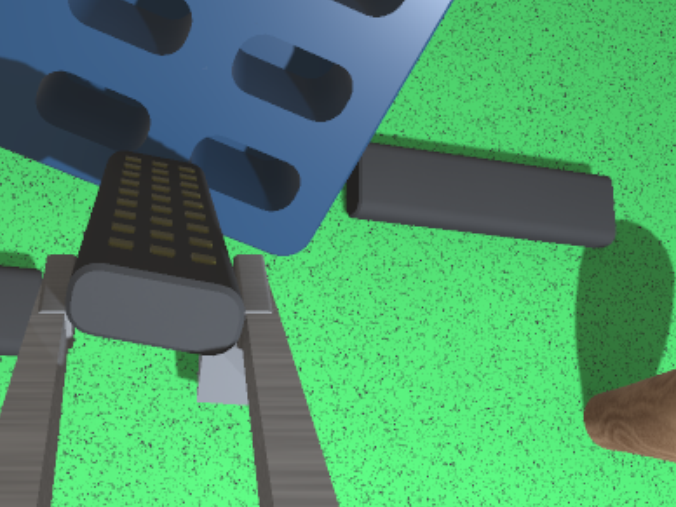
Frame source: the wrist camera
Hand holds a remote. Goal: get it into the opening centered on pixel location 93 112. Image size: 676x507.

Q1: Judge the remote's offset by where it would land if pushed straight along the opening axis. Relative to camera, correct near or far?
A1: Near
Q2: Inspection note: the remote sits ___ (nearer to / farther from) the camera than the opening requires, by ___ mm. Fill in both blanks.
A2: Farther from, 13.9 mm
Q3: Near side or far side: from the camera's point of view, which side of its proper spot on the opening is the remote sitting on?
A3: Far side
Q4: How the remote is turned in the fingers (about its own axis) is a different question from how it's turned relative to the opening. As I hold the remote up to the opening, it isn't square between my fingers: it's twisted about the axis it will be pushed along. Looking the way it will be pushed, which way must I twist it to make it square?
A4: Counterclockwise
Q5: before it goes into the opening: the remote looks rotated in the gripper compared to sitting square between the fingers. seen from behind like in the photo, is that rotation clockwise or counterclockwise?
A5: clockwise
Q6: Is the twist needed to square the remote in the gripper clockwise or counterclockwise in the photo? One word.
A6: counterclockwise
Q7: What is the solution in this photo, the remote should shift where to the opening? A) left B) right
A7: A
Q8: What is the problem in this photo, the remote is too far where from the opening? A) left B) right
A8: B
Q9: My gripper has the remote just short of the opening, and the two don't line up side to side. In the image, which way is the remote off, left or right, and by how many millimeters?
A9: Right, 27.0 mm
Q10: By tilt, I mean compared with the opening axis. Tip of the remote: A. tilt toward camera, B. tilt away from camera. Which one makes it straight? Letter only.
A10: A
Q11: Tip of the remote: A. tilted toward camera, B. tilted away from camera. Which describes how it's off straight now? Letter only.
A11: B
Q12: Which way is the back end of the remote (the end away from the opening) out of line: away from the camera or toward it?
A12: Toward it
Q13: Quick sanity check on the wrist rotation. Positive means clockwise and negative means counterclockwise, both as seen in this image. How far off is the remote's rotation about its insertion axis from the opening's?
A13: -11°
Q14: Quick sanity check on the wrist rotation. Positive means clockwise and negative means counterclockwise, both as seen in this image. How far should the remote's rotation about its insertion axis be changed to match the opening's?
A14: 11°
